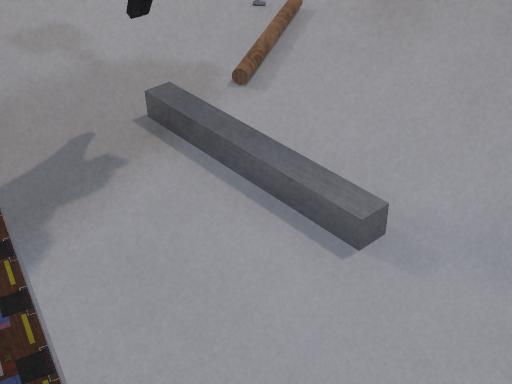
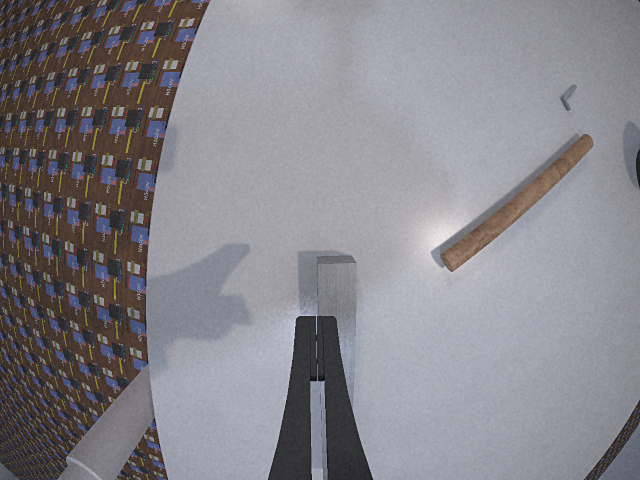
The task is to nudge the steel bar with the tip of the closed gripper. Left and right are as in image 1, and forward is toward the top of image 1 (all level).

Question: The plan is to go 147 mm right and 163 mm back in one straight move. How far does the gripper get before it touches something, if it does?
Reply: All the way
